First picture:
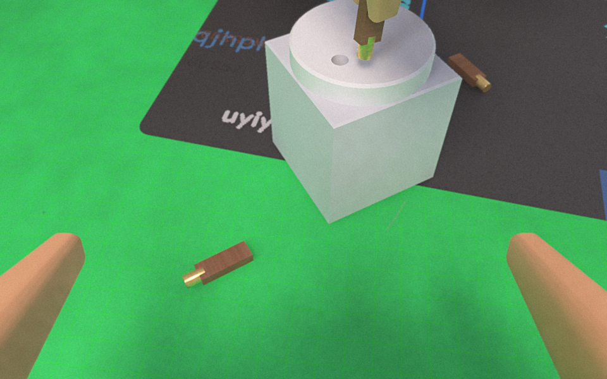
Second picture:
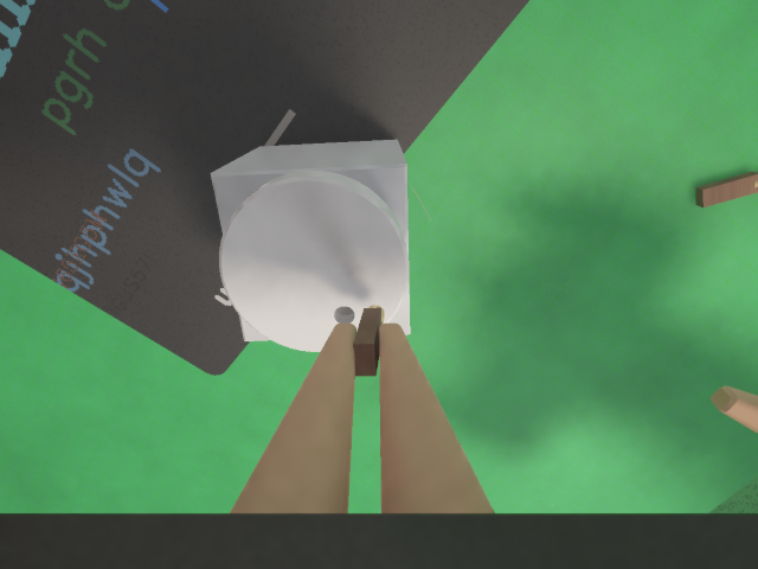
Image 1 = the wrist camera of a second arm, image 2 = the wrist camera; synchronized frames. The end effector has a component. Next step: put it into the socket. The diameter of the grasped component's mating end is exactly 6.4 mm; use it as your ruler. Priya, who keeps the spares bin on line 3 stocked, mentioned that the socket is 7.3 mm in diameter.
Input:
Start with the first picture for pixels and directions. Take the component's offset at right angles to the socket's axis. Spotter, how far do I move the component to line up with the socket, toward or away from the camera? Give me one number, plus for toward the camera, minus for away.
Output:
-7 mm
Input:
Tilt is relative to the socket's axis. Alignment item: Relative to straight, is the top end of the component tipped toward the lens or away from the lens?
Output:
The top end is tipped 8° away from the lens.
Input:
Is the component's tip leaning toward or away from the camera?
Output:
It's leaning toward the camera.
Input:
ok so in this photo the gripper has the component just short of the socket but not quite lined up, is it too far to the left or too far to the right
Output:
too far to the right
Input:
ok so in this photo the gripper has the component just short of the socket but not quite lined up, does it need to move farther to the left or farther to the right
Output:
farther to the left
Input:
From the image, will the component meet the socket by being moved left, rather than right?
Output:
Yes
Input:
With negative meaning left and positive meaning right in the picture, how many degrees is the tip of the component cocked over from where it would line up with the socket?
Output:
-4°
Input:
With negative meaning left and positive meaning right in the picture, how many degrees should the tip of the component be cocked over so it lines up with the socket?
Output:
4°
